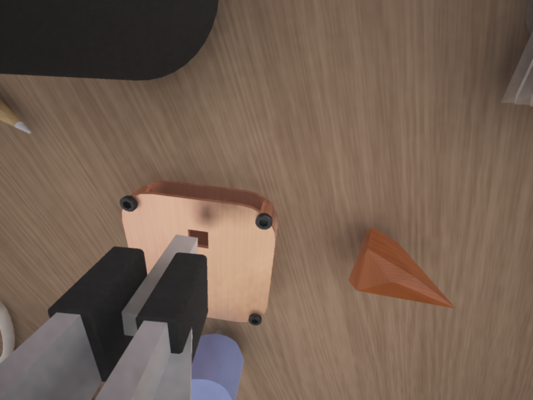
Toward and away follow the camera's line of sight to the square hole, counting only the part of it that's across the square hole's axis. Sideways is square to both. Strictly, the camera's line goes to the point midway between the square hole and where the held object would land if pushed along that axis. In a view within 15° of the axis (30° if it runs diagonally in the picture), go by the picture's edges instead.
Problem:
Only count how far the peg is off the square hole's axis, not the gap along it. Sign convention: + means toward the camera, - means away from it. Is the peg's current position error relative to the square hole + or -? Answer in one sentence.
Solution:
The error is +.
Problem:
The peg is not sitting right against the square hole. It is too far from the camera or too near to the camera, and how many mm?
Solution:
Too near to the camera, by 4.3 mm.
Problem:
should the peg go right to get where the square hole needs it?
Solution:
yes
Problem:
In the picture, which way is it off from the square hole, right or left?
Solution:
left
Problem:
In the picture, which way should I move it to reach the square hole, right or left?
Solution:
right
